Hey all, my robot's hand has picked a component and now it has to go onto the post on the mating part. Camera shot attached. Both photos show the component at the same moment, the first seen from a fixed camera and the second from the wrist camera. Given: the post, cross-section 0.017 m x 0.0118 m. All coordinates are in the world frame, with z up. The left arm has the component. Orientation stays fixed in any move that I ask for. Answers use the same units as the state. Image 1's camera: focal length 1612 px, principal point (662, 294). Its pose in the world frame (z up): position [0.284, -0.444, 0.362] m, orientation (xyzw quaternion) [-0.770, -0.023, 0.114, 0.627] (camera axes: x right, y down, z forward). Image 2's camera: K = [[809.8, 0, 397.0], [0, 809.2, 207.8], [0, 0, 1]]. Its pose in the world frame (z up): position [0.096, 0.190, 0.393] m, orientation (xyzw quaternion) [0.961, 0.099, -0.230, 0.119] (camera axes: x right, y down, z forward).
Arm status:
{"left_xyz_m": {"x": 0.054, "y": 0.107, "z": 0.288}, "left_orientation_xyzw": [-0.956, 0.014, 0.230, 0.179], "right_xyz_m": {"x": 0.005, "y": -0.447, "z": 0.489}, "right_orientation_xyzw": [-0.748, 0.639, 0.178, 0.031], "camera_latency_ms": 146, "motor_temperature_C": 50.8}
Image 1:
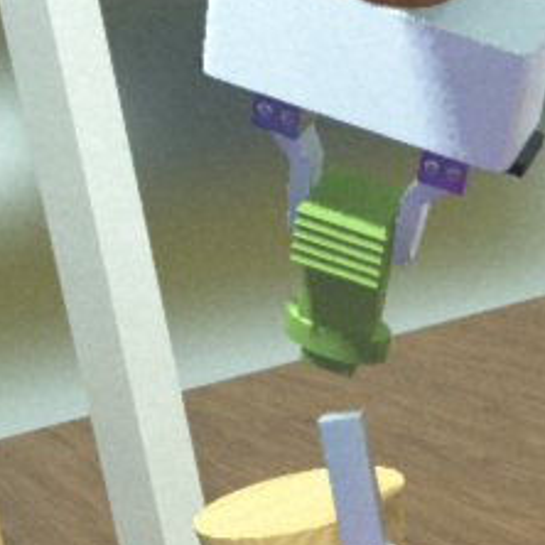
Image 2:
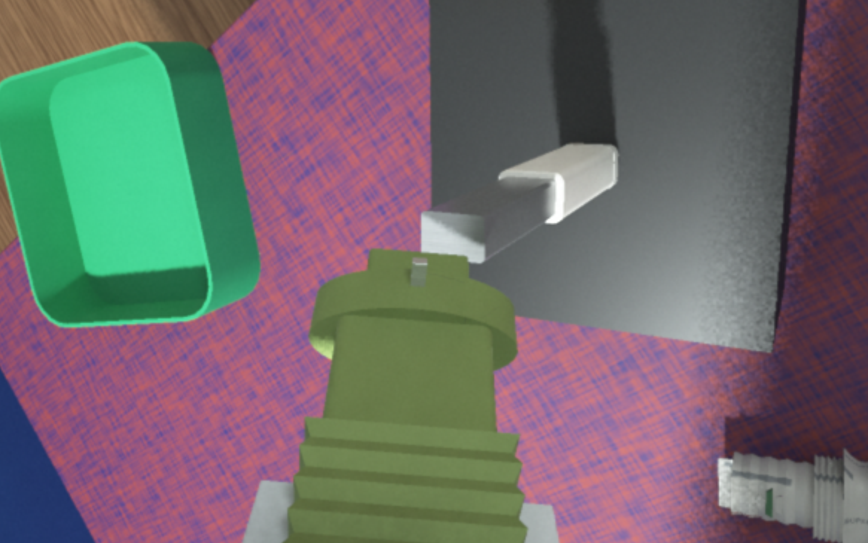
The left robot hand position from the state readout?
{"x": 0.054, "y": 0.107, "z": 0.288}
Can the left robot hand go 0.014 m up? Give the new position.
{"x": 0.054, "y": 0.107, "z": 0.302}
